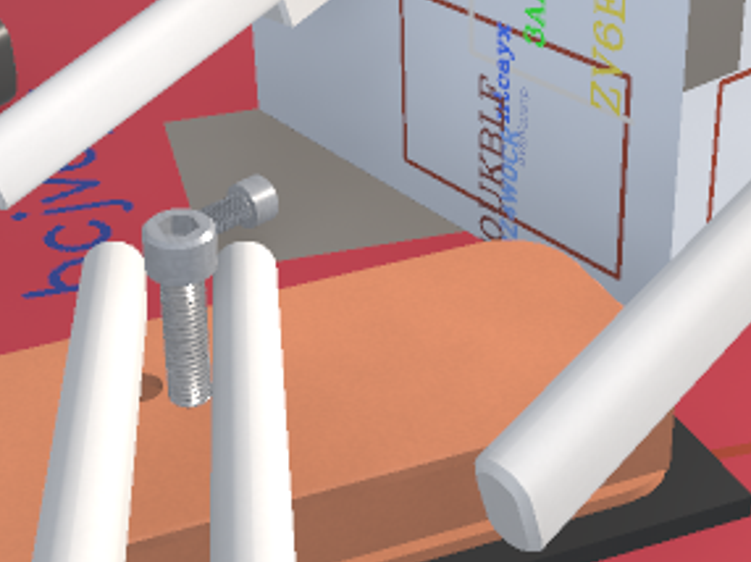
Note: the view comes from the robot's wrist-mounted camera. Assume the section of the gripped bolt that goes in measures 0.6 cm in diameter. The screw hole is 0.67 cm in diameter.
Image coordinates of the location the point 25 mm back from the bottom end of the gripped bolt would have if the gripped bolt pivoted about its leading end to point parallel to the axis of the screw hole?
(171, 234)
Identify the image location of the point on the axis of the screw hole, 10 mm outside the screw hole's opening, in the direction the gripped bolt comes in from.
(131, 328)
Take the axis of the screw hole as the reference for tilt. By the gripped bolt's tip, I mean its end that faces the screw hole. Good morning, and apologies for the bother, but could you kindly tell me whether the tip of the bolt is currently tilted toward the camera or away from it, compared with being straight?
Away
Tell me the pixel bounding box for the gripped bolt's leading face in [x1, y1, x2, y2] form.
[168, 381, 211, 408]
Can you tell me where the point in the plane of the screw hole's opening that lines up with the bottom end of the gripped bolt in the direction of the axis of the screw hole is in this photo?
(192, 413)
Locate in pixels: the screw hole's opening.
(139, 387)
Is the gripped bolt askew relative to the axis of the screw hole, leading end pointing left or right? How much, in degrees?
Left, 2°
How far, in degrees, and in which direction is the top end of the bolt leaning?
2° to the right
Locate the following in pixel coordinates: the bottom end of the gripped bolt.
(189, 394)
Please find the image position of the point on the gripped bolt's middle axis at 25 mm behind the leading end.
(179, 237)
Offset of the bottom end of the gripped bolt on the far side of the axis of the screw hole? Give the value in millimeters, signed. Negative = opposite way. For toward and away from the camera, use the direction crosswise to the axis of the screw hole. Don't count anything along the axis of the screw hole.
-7
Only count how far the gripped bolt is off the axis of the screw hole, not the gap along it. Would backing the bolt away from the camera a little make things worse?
No
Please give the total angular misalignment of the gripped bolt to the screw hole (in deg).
3°
